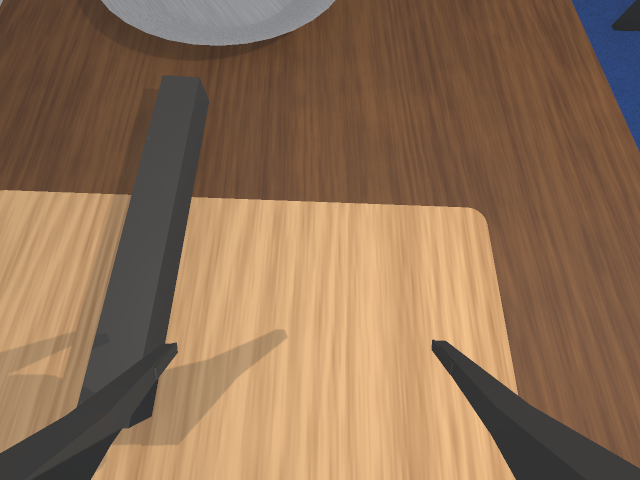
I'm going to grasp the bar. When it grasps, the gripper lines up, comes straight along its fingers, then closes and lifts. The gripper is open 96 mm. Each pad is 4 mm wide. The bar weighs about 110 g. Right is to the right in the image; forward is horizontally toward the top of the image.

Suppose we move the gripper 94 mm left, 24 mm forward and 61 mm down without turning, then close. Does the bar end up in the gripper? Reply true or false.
true

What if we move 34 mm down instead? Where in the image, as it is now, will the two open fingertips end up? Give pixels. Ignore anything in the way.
[207, 344] and [403, 342]

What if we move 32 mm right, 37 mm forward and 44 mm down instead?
[280, 273] and [447, 273]
